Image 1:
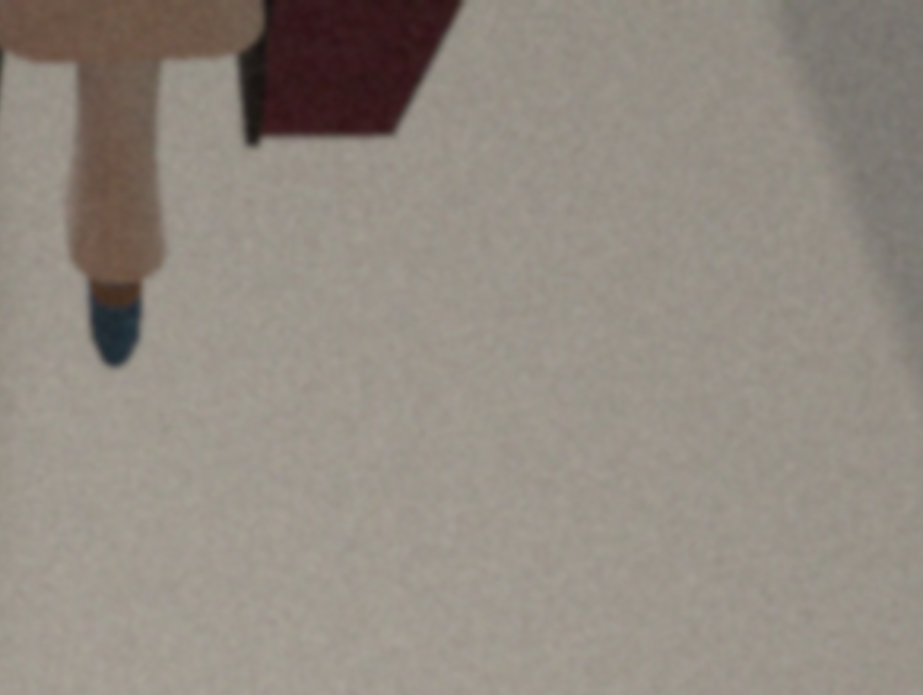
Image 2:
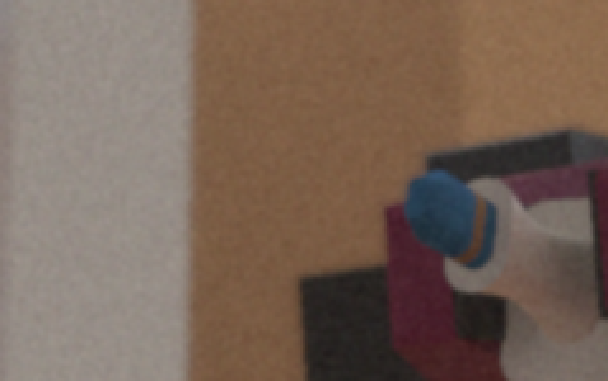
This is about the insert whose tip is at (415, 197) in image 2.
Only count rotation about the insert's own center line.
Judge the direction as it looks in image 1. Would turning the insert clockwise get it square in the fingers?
yes

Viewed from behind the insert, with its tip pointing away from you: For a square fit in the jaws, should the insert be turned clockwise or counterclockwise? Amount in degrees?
4° clockwise

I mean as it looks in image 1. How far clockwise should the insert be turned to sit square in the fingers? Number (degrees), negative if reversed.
+4
